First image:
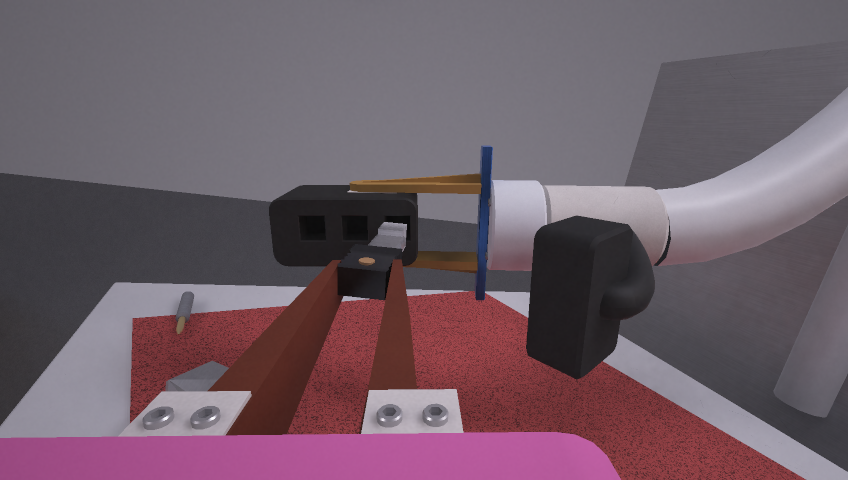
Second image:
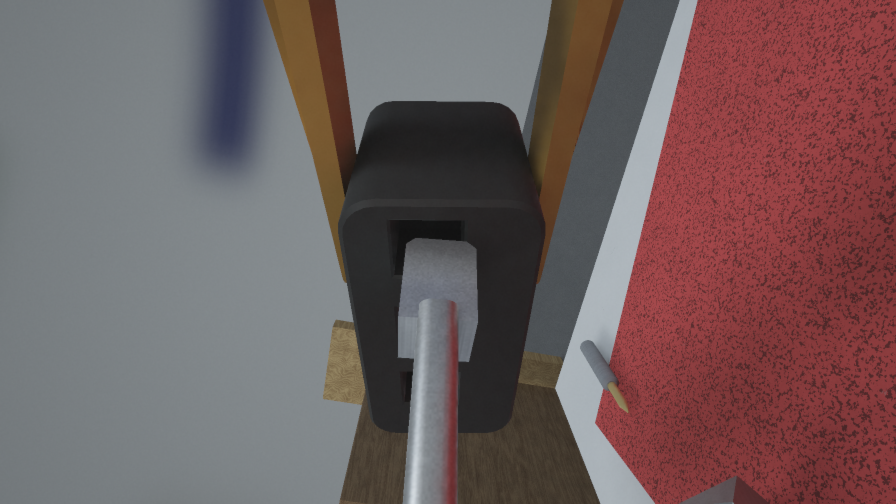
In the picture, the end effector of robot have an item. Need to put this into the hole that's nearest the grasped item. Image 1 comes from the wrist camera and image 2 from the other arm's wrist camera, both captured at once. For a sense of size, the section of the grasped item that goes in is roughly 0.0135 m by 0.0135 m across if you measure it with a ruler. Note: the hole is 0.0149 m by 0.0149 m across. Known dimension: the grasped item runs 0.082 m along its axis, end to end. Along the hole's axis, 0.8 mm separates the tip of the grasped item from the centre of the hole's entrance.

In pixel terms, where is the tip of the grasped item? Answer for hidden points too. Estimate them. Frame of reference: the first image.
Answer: (395, 232)

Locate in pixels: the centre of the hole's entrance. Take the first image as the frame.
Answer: (397, 228)

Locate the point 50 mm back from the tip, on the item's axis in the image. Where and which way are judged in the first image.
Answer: (378, 258)

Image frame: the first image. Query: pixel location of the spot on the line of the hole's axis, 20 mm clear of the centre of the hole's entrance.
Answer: (395, 238)

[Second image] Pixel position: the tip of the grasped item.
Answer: (439, 256)

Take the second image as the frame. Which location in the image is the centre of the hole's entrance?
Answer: (427, 250)

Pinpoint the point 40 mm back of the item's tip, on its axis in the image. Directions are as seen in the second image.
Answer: (430, 453)

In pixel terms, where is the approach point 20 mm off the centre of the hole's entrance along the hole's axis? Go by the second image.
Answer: (424, 324)

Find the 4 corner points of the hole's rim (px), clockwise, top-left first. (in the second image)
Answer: (389, 221), (465, 222), (462, 277), (393, 276)

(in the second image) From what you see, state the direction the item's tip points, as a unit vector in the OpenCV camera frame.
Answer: [0.02, -0.74, 0.68]

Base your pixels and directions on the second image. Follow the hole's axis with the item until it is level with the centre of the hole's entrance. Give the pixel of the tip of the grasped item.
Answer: (439, 253)

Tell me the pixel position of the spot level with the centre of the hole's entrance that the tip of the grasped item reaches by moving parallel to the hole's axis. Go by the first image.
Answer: (395, 232)

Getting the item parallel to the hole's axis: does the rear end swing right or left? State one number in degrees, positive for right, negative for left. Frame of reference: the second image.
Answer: 1

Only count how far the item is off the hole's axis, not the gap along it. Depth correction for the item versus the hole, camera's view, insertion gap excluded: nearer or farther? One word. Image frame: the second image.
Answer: nearer

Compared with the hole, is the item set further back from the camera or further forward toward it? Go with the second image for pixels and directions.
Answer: Further back

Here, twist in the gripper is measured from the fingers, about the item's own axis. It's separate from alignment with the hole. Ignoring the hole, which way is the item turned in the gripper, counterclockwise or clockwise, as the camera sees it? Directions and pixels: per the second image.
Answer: It's turned clockwise in the gripper.

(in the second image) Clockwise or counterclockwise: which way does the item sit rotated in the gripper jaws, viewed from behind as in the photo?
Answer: Clockwise

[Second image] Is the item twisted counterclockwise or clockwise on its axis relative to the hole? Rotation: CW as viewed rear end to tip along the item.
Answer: clockwise

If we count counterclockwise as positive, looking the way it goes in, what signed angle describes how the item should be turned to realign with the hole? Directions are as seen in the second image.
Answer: 4°

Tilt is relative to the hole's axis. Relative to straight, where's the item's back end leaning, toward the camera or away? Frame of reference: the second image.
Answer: It's leaning away from the camera.

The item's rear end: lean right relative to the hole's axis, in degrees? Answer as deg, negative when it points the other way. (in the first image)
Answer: -7

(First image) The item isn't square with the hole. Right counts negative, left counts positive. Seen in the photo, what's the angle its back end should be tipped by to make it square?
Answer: -7°
